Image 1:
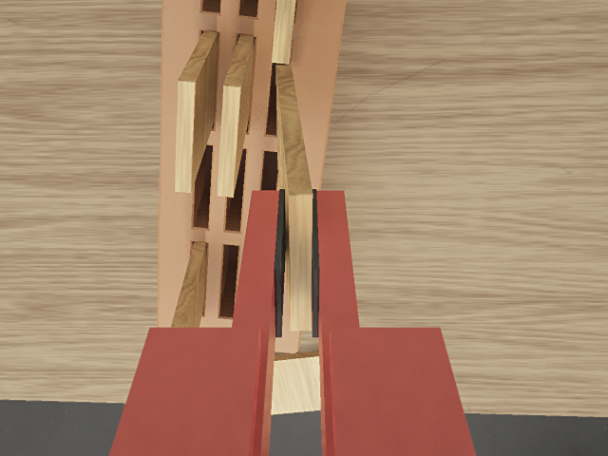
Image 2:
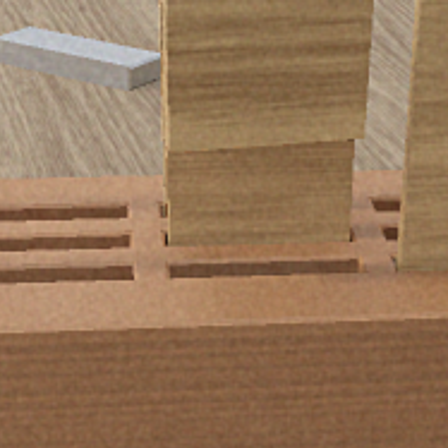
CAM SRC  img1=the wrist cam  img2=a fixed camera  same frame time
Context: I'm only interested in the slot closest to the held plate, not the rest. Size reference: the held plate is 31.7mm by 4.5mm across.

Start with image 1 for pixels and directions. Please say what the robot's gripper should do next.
Tilt the held plate's tail end 4° left, pivoting on its tip. Roll it 6° clockwise, as seen from its tail end. Move the held plate 2.6 mm left and 0.8 mm towards the camera. Then push it straight in.
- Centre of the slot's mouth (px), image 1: [278, 89]
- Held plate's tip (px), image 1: [284, 116]
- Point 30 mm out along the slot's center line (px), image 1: [275, 120]
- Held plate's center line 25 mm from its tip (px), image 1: [287, 148]
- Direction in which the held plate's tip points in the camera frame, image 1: [-0.06, -0.48, 0.87]
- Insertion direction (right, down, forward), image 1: [0.00, -0.47, 0.88]
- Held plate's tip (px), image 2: [265, 140]
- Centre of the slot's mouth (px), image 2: [266, 266]
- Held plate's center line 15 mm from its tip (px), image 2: [267, 48]
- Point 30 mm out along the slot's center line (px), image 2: [268, 93]
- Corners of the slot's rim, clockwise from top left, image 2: [168, 261], [358, 255], [363, 271], [170, 276]
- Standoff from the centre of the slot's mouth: 23.5 mm
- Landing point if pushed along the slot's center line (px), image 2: [263, 273]
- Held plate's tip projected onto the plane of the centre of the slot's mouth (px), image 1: [285, 92]

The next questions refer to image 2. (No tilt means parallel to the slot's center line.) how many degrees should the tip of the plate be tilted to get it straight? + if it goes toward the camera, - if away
+4°

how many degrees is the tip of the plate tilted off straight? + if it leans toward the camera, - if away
-4°

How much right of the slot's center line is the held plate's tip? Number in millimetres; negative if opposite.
-0.5
